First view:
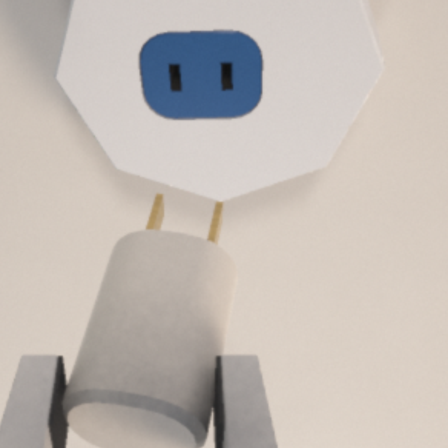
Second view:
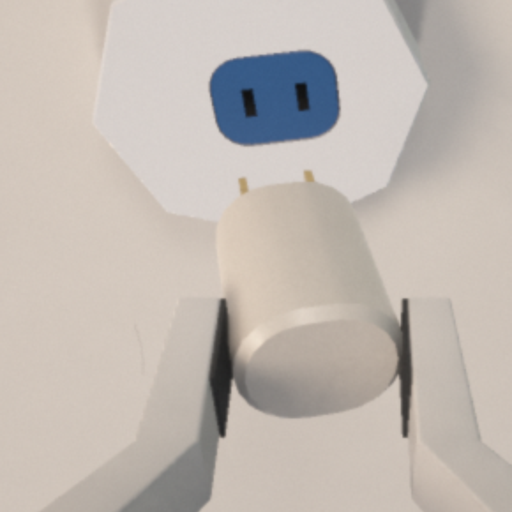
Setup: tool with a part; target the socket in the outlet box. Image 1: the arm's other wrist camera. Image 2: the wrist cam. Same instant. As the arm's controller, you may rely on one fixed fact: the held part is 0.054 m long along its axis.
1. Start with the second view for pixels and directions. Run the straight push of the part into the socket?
No. Tilt the part's rear end 6 deg left and 6 deg away from the camera, pivoting on its tip. Roll it 4 deg counterclockwise, as seen from its rear end. Shift the part 0.6 mm right and 5.2 mm away from the camera. Then slide it straight in.
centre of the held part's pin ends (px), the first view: (190, 207)
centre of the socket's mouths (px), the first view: (200, 77)
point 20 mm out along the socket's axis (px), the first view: (195, 124)
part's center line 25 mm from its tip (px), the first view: (166, 299)
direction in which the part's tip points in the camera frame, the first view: [0.20, -0.78, 0.60]
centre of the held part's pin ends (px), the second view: (275, 187)
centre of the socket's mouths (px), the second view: (275, 100)
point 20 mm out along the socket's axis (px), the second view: (277, 145)
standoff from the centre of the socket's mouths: 42.9 mm
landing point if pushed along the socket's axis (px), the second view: (272, 80)
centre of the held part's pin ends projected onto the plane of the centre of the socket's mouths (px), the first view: (202, 95)
